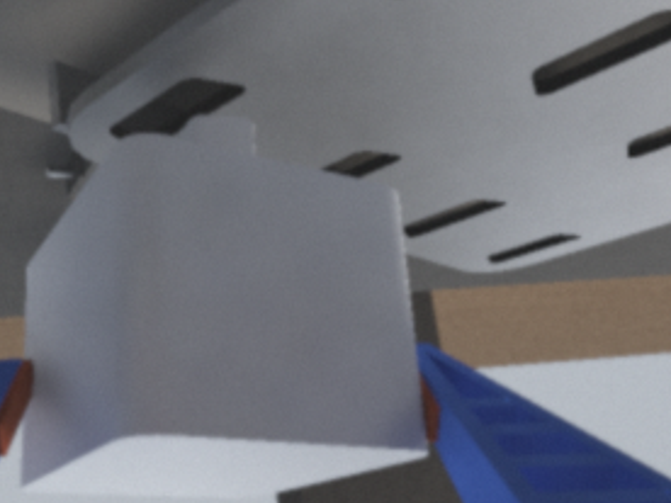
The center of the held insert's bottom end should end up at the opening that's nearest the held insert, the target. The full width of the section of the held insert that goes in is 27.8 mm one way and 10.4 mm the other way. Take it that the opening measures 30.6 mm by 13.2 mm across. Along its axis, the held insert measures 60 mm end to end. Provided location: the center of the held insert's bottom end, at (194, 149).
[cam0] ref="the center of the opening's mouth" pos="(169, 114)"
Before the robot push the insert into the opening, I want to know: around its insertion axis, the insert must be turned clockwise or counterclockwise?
Clockwise

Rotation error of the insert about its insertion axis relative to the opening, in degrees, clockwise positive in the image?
-18

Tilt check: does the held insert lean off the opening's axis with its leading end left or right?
Right

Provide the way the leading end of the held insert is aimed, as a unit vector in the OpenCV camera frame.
[-0.03, -0.96, 0.29]

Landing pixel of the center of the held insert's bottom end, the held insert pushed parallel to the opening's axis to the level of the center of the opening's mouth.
(188, 103)

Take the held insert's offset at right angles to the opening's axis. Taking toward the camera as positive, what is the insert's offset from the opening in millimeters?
3 mm

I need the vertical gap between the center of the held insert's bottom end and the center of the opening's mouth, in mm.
10 mm

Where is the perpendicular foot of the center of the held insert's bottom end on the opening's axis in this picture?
(174, 160)

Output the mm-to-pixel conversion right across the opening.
5.2

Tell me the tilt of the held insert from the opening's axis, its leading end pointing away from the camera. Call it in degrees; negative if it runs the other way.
5
